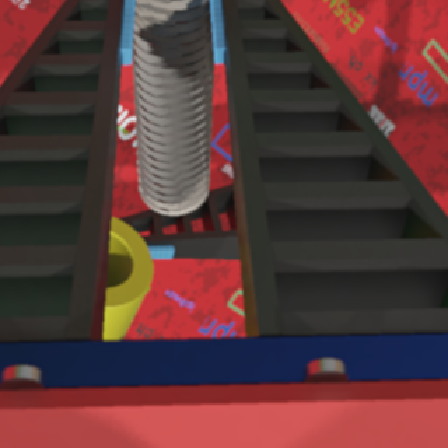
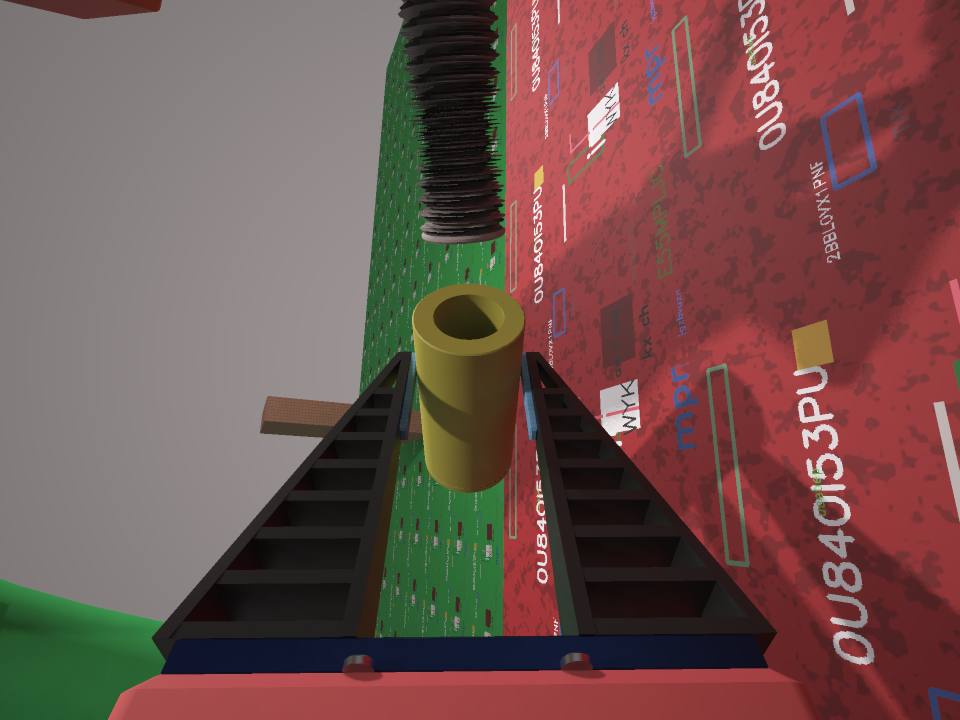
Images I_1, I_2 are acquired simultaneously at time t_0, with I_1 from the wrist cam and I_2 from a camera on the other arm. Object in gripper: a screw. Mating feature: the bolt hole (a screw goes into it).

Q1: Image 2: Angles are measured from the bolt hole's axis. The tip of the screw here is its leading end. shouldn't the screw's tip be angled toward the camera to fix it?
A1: no

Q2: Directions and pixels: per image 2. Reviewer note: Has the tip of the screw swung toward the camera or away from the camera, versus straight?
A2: The tip has swung 21° toward the camera.

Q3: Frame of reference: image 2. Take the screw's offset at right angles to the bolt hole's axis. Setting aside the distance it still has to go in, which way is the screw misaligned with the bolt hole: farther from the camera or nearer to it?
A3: Nearer

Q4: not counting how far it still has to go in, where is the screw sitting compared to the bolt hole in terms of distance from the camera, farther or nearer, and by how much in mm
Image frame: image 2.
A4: nearer, 11.1 mm

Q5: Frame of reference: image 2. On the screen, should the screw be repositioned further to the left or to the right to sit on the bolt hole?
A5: It should be repositioned further to the right.

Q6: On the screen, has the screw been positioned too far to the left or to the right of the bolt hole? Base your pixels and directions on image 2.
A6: It has been positioned too far to the left.

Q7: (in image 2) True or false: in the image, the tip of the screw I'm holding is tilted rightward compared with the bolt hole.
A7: True
